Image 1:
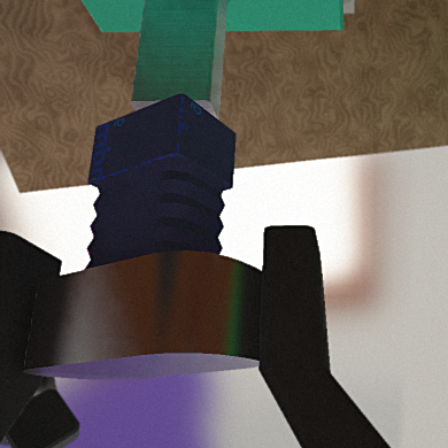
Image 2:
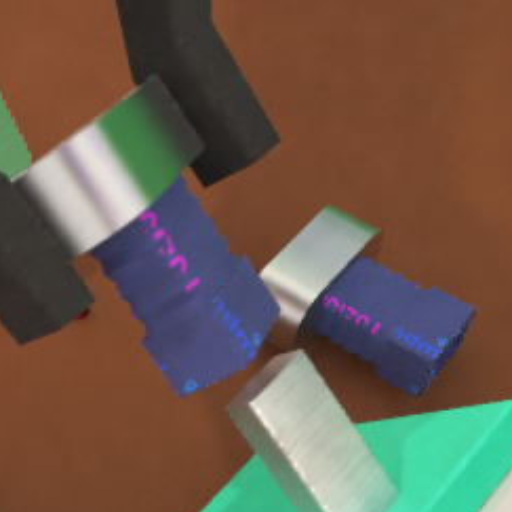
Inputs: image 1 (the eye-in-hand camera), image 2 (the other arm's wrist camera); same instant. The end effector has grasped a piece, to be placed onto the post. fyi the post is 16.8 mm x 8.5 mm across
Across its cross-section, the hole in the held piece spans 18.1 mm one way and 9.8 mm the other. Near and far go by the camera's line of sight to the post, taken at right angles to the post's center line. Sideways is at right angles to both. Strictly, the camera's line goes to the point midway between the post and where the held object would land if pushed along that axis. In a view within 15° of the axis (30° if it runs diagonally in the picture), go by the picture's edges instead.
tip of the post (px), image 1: (176, 112)
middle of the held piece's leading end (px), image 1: (167, 130)
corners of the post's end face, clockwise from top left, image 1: (128, 101), (209, 100), (220, 123), (145, 124)
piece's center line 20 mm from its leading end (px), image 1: (158, 218)
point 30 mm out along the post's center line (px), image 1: (163, 241)
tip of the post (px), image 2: (263, 378)
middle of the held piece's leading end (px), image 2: (232, 353)
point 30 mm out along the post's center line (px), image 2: (171, 244)
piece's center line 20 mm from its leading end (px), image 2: (172, 264)
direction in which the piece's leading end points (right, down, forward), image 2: [0.58, 0.80, 0.18]
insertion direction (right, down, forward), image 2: [0.58, 0.79, 0.18]
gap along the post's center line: 6.6 mm
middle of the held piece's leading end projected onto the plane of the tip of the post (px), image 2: (252, 381)
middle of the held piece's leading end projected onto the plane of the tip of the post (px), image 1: (170, 103)
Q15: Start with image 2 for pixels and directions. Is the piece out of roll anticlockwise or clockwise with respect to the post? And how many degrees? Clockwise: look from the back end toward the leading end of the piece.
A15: 26° anticlockwise
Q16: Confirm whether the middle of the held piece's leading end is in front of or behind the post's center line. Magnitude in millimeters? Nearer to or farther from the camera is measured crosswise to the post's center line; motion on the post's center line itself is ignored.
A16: 2.7 mm behind
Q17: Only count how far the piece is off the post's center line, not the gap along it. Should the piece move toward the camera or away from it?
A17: toward
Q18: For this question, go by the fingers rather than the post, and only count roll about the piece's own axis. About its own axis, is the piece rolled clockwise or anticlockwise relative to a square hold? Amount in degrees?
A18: 26° anticlockwise
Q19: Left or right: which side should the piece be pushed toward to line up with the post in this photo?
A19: right
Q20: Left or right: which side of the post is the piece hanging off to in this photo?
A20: left
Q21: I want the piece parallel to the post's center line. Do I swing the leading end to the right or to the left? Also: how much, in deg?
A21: 0°
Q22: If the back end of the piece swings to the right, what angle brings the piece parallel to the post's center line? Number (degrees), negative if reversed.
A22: 0
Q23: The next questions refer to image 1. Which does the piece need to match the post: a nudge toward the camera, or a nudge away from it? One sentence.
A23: It needs a nudge away from the camera.
